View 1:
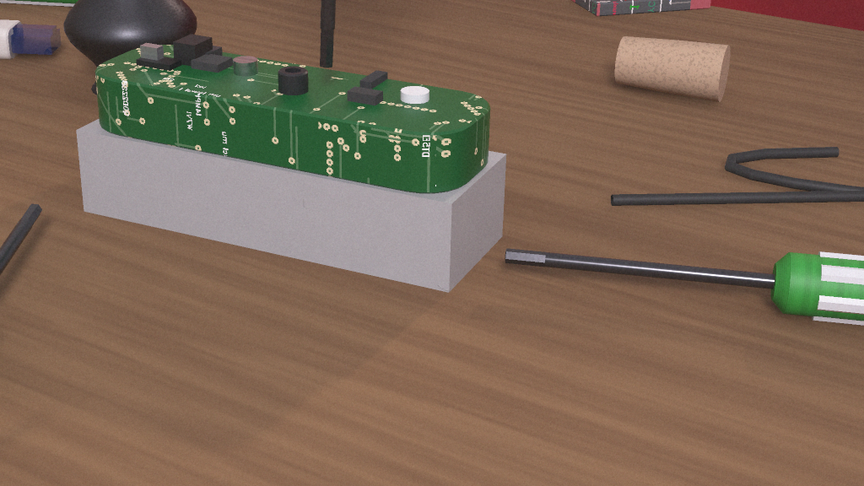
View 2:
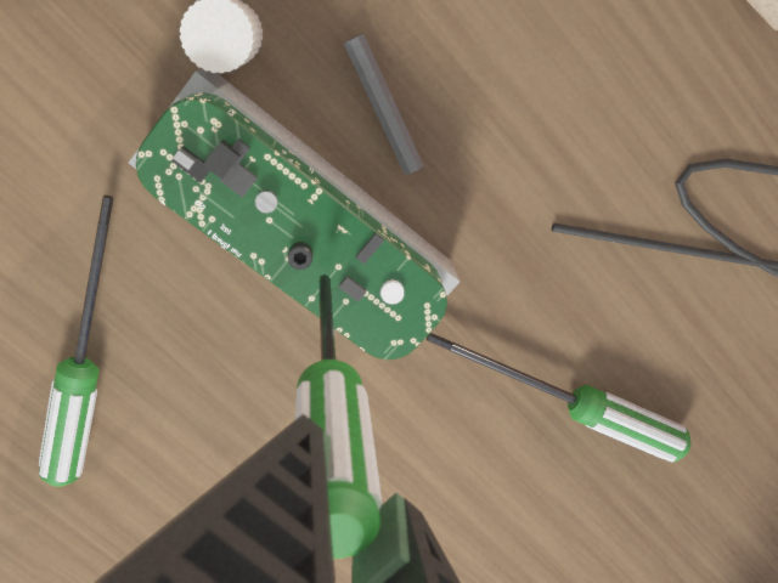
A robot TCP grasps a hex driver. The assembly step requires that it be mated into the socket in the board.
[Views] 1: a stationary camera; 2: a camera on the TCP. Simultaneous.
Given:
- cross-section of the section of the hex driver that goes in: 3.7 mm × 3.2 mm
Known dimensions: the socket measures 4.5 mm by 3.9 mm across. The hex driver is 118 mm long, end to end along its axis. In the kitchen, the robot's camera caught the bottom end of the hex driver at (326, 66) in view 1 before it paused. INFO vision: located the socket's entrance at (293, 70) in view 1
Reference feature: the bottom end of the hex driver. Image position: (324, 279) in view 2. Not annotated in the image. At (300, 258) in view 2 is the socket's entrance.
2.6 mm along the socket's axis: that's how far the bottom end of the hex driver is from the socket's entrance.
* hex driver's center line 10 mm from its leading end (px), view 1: (327, 28)

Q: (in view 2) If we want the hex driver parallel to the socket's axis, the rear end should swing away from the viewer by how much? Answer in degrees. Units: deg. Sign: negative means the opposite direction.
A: -1.7

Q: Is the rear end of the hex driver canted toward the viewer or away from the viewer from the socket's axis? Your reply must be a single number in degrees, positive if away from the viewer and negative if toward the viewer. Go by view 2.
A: 1.7

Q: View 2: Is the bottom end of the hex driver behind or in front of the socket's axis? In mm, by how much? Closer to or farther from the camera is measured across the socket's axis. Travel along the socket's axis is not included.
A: behind, 5.0 mm
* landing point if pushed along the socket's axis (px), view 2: (324, 276)

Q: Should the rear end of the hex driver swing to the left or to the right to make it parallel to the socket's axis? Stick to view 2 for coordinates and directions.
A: left

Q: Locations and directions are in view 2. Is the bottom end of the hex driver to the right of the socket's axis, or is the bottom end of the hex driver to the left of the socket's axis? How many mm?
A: right, 8.2 mm

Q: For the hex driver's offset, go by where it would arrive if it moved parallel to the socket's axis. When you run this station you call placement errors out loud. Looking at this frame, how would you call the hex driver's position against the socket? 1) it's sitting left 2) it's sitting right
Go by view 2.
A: 2
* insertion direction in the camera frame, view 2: [-0.06, -0.34, 0.94]
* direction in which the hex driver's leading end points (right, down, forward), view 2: [-0.09, -0.37, 0.92]
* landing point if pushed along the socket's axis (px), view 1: (326, 75)
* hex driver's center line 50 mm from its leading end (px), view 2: (328, 352)
